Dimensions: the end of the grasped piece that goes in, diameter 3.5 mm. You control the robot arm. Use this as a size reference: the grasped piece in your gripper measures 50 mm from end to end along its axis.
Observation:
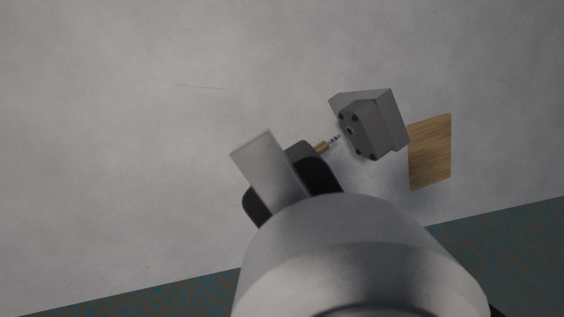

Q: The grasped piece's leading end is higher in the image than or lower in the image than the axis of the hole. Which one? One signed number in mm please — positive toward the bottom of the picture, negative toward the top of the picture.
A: -2.1

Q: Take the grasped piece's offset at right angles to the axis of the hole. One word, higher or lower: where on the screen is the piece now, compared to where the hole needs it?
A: higher
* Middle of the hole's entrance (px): [349, 131]
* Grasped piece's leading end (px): [339, 135]
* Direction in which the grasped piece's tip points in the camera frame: [0.82, -0.57, 0.08]
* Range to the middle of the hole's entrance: 19.3 cm
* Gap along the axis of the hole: 9.6 mm
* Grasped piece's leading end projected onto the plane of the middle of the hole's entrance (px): [348, 128]
